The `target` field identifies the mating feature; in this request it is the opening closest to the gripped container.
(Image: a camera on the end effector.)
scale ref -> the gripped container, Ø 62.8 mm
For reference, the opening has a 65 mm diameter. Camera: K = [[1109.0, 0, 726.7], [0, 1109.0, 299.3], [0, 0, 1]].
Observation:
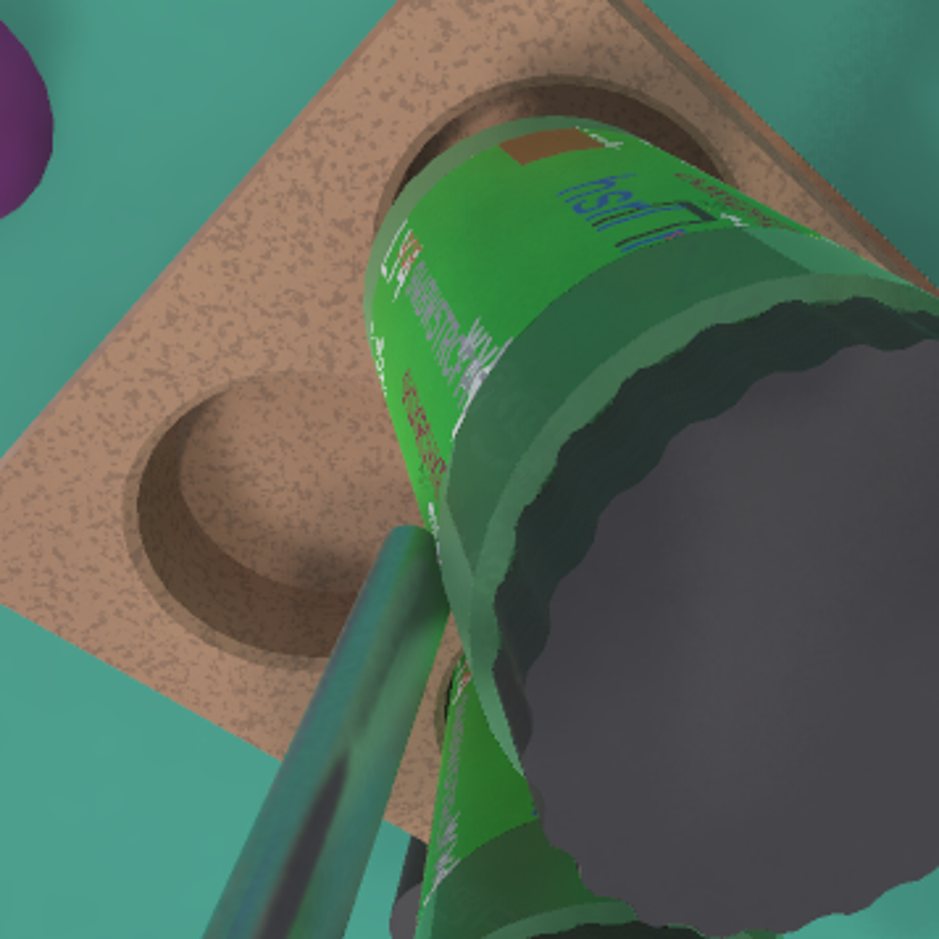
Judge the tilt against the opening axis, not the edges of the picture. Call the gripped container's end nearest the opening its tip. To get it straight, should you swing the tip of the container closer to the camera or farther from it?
closer

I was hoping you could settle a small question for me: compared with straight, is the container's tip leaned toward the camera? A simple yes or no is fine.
No

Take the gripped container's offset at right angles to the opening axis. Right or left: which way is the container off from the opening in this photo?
It's off to the left.

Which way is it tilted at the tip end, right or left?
left

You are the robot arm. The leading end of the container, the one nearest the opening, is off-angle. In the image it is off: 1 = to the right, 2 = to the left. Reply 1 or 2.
2

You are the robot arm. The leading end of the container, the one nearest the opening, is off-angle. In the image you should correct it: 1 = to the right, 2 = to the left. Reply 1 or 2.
1

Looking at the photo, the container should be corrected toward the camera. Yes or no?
Yes

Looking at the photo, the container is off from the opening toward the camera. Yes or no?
No
